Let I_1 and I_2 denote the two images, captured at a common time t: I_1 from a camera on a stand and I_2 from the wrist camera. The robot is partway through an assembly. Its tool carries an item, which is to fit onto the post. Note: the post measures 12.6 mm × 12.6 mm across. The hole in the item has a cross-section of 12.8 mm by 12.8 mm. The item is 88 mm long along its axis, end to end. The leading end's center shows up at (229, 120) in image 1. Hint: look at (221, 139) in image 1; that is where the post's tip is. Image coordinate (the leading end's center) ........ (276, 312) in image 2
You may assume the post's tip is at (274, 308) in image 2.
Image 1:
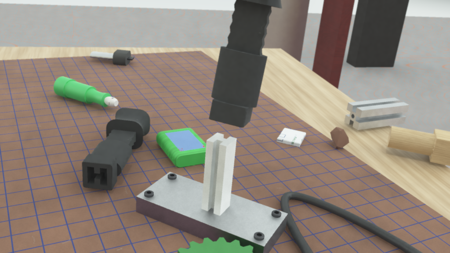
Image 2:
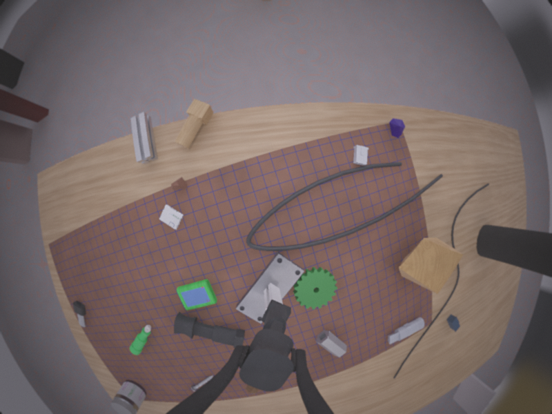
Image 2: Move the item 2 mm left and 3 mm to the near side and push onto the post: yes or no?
No. That move goes the wrong way. Tilt the item's back end 7° right and 9° to the far side, pivoting on its leading end. Turn it 12° clockwise, as seen from its back end. Move the item 2 mm left and 3 mm to the far side. Then slide it straight on.
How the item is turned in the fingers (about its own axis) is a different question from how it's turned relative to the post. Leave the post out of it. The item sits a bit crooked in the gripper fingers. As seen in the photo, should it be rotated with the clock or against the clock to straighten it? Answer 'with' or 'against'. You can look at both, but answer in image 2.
against
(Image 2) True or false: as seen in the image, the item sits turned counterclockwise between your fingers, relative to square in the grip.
False
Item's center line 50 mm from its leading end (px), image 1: (248, 29)
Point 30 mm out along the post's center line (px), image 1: (226, 89)
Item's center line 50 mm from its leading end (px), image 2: (272, 338)
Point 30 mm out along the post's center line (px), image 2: (276, 325)
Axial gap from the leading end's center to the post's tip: 13 mm
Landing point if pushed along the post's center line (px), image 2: (275, 305)
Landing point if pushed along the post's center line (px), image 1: (228, 140)
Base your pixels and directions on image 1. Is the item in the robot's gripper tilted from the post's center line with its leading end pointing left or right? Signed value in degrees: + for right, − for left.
-6
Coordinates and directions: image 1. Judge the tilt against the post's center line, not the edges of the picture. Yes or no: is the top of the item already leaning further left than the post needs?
no
